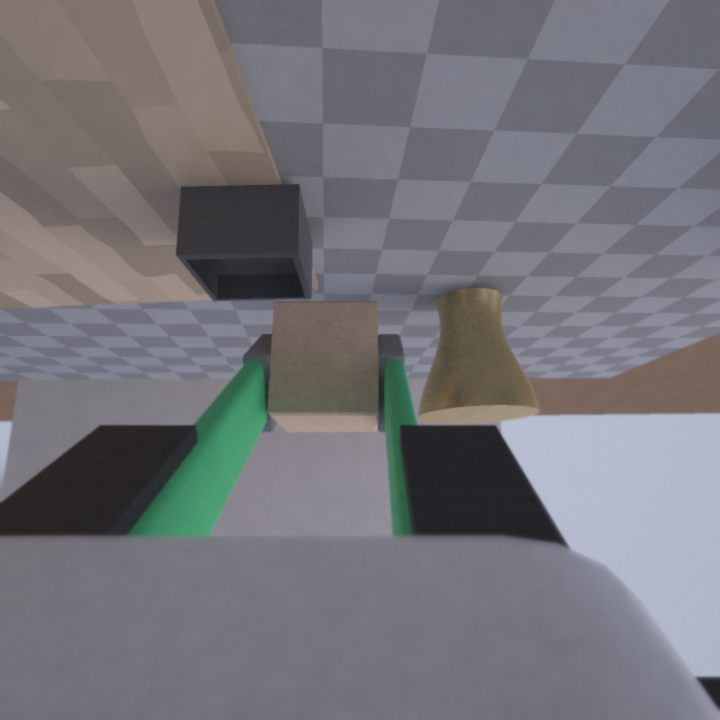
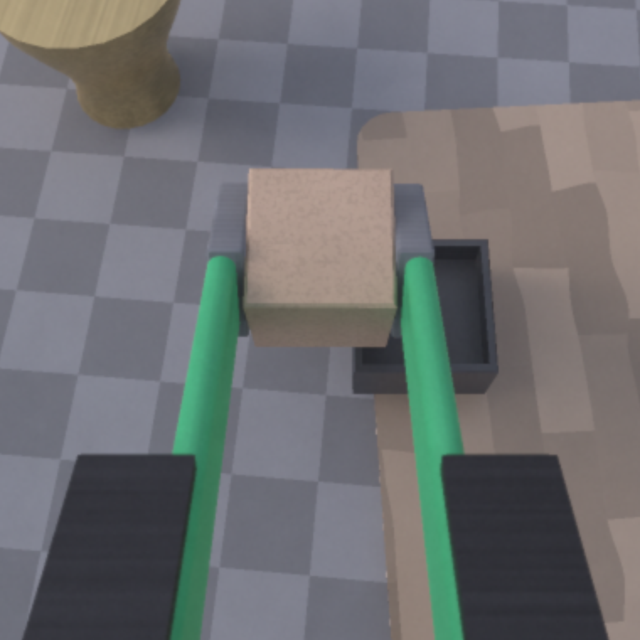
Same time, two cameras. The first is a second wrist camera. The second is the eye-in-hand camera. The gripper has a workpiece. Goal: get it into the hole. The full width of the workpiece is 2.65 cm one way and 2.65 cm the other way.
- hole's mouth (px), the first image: (251, 280)
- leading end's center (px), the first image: (329, 319)
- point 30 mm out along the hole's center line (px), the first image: (247, 382)
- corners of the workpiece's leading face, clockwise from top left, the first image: (276, 301), (375, 301), (374, 334), (291, 334)
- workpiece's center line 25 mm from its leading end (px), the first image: (327, 407)
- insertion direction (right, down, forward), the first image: [-0.02, -0.97, 0.24]
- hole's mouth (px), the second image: (423, 303)
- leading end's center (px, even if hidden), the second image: (320, 285)
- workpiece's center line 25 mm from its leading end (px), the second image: (320, 243)
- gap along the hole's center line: 12.5 mm
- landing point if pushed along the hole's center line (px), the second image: (322, 305)
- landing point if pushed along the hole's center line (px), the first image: (329, 278)

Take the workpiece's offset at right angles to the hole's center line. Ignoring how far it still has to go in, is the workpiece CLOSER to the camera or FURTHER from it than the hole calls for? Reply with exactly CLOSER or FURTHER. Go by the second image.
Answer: CLOSER

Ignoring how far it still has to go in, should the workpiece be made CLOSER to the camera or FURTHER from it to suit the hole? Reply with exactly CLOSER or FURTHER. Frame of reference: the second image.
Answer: FURTHER

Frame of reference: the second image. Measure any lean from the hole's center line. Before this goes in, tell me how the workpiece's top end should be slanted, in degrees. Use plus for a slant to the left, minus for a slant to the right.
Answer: +2°

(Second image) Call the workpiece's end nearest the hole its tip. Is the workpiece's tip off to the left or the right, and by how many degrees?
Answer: The left, 2°

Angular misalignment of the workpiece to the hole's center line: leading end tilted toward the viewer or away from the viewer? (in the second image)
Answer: away

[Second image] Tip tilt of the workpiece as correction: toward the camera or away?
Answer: As correction, the tip should be tilted 2° toward the camera.

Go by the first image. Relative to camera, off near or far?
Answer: Near

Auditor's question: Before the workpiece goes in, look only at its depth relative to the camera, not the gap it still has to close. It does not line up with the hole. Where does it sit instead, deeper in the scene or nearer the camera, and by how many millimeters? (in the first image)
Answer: Nearer the camera, 3.8 mm
